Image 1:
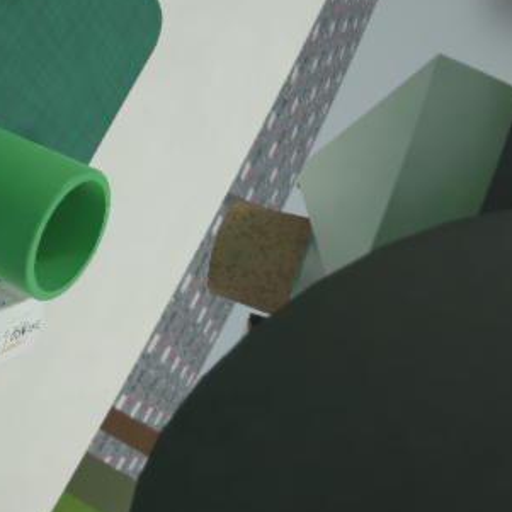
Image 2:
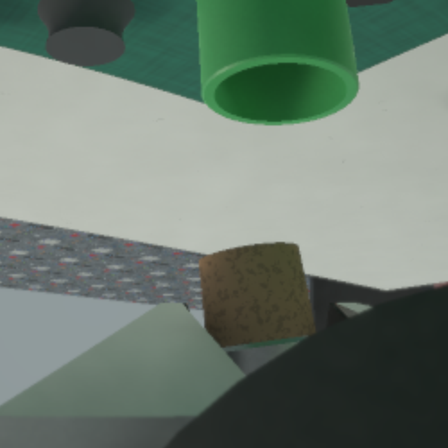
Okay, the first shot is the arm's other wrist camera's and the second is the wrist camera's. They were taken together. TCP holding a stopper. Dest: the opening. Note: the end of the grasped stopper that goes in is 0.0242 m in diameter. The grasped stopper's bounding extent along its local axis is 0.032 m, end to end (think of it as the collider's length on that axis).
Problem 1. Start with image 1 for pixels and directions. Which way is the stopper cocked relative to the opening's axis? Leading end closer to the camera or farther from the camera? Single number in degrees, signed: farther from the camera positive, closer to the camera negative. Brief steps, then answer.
If it were straight, the stopper would be seen about 78° from end-on
It's seen about 75° from end-on
Its tail end leans 78 - 75 = 3° closer to the camera, so its leading end points farther from the camera
So: 3
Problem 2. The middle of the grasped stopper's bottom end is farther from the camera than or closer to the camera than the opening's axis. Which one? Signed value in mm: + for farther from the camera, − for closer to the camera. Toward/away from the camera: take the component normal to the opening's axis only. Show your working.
Image 1: leading end at (226, 247), opening at (72, 237)
Image 2: leading end at (248, 254), opening at (280, 94)
Let g be the gap along the axis, d the offset away from image 1's camera, and s the offset downward in image 1
s ≈ -12.2 mm
In image 1 it looks 34.1 mm out along the axis: 0.9 g + 0.44 d + 0.02 s = 34.1
In image 2 it looks -9.6 mm across the axis (right is positive): -0.62 d - 0.78 s = -9.6
Solving: g = 23.1 mm, d = 30.8 mm
So: 30.8
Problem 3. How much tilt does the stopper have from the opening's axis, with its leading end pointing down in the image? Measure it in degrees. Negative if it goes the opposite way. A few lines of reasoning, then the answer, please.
Leading end at (226, 247)
20 mm back along its center line: (305, 271)
If it were straight, that would be at (302, 281)
The difference has a component of 10.5 px up in the image
At about 4.3 px/mm, that's 10.5 / 4.3 = 2.4 mm
Its tail end leans asin(2.4 / 20) = 7° that way, so its leading end points down in the image
So: 7
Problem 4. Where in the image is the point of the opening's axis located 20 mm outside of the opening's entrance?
(156, 277)
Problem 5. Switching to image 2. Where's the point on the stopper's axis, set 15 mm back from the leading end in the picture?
(258, 321)
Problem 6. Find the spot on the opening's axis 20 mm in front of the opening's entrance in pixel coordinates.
(288, 197)
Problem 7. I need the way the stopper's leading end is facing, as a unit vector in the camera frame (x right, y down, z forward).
[-0.11, -0.98, 0.15]
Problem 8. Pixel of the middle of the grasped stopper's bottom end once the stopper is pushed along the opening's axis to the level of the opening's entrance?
(244, 156)
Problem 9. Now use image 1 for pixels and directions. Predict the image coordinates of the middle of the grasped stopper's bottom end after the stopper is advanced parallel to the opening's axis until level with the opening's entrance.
(143, 210)
